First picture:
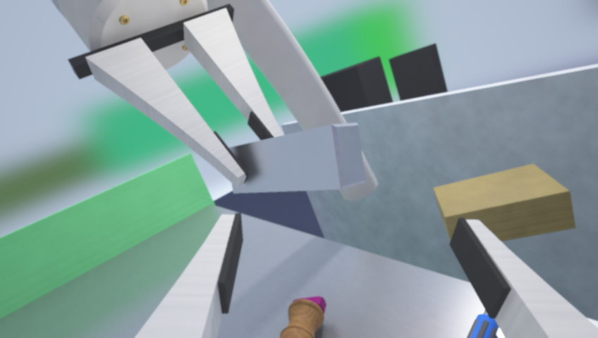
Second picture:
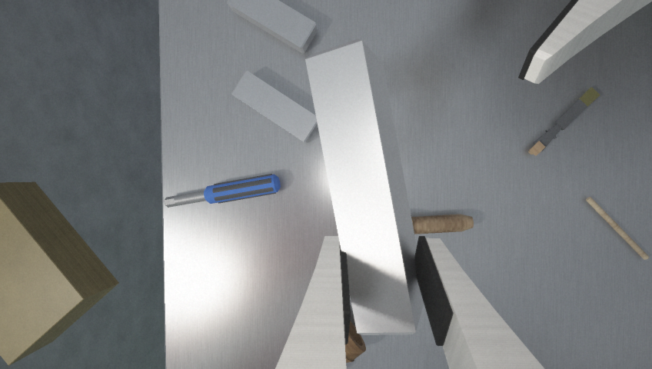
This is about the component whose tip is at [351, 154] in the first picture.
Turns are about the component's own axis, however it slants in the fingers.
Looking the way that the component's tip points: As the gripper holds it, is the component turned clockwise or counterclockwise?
counterclockwise

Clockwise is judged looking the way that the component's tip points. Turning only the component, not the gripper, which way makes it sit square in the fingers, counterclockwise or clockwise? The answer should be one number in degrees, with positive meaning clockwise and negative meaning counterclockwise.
22.4

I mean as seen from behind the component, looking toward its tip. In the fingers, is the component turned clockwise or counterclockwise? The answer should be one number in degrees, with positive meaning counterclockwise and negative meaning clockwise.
22.4

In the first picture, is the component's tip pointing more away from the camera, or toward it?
toward
